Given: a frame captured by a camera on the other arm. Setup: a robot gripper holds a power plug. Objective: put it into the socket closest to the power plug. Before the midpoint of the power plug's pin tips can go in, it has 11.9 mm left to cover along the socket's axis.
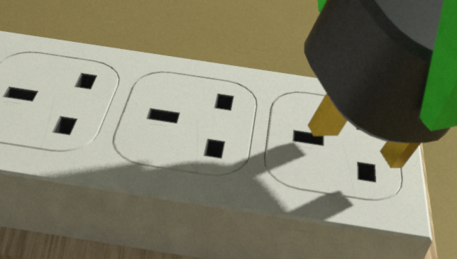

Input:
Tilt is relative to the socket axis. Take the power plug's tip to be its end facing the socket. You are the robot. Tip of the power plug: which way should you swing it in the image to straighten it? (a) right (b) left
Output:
a

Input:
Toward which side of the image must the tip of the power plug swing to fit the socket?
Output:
Right

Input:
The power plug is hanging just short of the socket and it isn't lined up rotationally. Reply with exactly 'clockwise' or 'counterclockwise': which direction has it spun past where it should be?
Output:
counterclockwise

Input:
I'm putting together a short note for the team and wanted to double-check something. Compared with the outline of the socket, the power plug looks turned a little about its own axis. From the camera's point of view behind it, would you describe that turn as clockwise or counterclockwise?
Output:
Counterclockwise

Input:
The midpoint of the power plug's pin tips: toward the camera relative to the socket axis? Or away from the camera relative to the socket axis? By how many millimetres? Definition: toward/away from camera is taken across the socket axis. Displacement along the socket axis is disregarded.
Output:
Toward, 9.2 mm
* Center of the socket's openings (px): (333, 141)
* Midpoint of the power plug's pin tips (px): (344, 131)
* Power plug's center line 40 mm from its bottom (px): (422, 11)
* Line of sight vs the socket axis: 50.6°
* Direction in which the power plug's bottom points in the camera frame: [-0.33, 0.67, 0.67]
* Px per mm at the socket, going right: 3.4
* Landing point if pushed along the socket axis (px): (335, 163)
